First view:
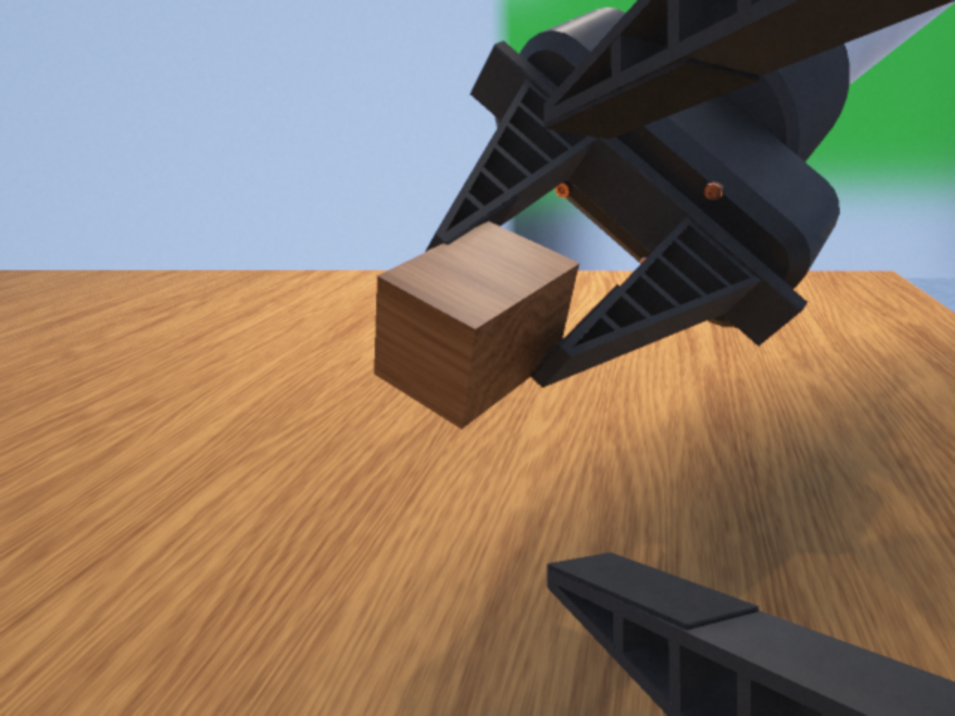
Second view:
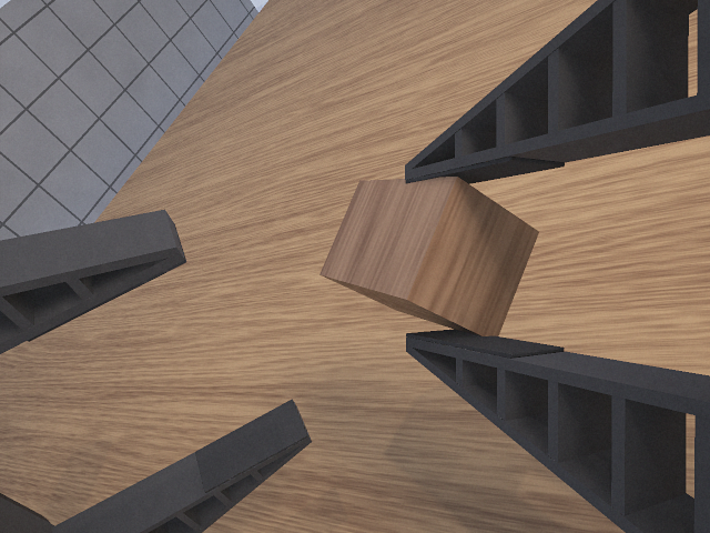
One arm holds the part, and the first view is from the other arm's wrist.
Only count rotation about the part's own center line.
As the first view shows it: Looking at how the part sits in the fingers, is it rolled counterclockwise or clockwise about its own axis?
counterclockwise
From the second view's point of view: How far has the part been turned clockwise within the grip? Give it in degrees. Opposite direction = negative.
23
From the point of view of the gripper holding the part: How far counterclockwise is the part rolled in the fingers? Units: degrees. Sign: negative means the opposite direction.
-23
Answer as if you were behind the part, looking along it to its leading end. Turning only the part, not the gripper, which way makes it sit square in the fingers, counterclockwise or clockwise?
counterclockwise
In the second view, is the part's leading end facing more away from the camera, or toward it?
away
